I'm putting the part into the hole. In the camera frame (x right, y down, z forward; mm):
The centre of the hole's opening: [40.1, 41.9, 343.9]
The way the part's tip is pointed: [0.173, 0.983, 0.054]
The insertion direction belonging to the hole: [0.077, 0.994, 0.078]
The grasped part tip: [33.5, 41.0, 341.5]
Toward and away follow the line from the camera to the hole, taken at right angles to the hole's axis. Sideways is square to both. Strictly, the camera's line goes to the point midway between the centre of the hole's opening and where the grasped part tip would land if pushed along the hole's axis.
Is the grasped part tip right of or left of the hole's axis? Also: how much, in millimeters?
Left, 6.3 mm
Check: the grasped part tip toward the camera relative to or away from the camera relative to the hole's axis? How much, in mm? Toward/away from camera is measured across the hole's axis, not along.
Toward, 3.0 mm
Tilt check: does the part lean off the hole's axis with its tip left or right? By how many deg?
Right, 5.7°
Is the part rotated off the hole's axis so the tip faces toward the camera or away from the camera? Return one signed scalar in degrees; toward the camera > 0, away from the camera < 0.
0.8
